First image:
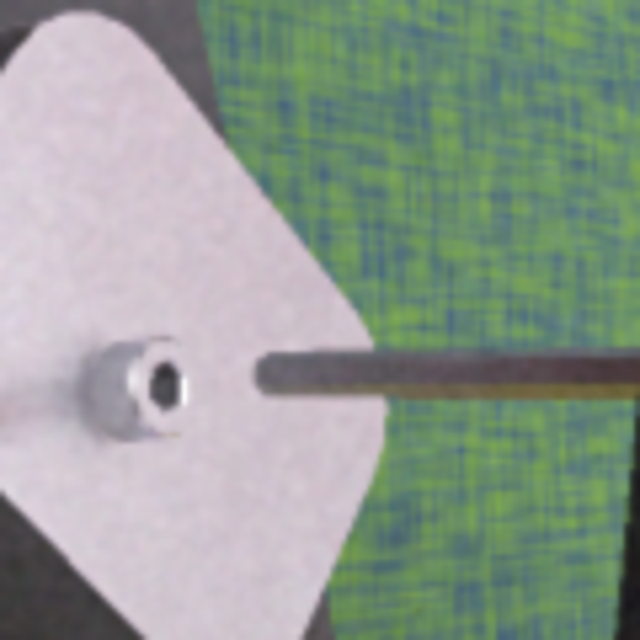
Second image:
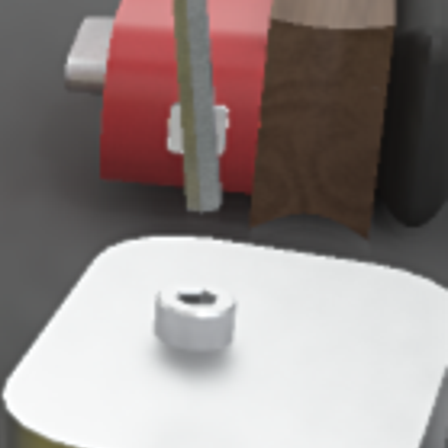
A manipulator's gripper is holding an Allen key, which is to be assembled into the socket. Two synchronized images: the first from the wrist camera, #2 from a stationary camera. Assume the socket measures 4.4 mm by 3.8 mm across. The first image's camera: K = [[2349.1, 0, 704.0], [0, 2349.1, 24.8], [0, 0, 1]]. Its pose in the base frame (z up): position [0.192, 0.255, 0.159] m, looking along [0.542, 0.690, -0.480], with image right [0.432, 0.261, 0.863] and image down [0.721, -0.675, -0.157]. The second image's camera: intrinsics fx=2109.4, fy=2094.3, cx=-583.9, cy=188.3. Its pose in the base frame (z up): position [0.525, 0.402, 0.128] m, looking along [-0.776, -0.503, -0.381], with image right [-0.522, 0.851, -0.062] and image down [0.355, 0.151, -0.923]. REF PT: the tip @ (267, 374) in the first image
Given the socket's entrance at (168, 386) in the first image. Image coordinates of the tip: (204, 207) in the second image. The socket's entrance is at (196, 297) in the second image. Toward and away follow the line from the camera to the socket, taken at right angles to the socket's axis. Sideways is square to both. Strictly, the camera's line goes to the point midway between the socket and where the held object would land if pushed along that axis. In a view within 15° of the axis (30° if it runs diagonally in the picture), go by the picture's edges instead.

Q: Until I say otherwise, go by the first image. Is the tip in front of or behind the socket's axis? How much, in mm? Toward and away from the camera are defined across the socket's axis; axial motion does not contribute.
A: in front, 0.2 mm
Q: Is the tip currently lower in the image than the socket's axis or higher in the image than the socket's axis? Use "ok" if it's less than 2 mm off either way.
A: ok
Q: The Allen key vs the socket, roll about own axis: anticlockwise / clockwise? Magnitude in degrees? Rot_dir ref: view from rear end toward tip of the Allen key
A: Unclear from this view: probably between 14.0° clockwise and 19.0° anticlockwise. A closer look or another angle would help.
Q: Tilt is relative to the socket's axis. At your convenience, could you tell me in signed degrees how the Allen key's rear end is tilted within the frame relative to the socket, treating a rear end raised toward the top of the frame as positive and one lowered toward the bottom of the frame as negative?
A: -4.1°
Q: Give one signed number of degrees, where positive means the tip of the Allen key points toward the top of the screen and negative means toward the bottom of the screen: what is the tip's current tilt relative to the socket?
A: 4.1
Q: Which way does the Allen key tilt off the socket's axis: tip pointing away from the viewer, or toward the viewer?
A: away
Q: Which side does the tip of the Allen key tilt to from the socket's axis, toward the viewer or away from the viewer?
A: away
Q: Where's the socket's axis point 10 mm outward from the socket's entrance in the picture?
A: (260, 376)
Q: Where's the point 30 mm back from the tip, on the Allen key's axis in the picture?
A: (542, 373)
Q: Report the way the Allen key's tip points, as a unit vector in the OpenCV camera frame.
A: [-0.79, 0.09, 0.61]
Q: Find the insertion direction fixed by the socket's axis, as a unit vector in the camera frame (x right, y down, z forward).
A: [-0.86, 0.16, 0.48]
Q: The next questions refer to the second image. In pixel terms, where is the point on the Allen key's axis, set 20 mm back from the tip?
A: (192, 31)
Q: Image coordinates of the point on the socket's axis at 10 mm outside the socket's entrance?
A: (203, 215)
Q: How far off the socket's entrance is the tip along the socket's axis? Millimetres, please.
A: 10.9 mm
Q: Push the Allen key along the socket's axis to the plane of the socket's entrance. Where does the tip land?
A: (196, 296)
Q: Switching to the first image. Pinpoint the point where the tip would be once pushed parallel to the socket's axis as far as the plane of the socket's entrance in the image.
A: (166, 385)
